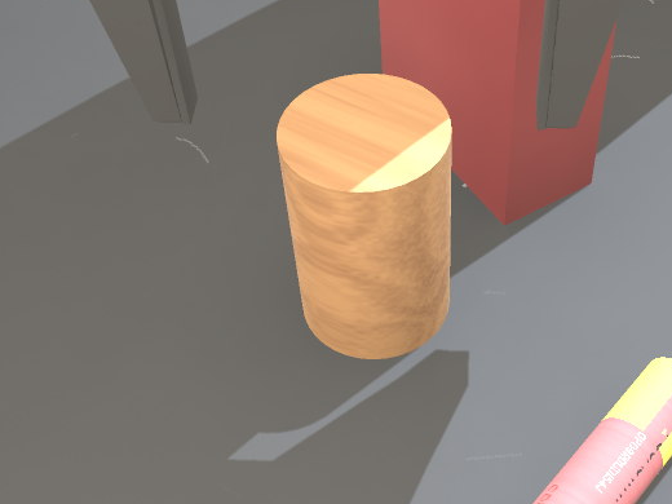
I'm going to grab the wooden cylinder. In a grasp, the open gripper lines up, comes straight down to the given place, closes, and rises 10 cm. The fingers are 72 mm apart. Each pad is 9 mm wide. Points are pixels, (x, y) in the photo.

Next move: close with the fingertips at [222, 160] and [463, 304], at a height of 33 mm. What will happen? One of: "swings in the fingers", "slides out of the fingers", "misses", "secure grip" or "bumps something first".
secure grip
